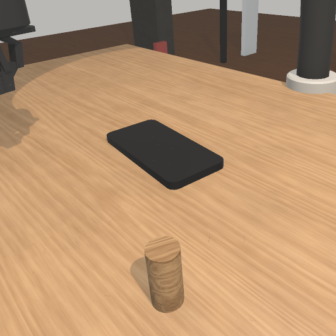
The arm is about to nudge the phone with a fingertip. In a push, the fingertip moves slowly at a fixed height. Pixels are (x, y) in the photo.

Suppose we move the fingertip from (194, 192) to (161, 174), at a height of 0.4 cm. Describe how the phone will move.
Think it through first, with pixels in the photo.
In the photo, it goes mostly left.
The center of mass is at (160, 149).
The push's line passes below the center of mass.
Pushing left, below the center of mass, turns it clockwise.
Answer: It slides, and turns clockwise by about 10° (seen from above).
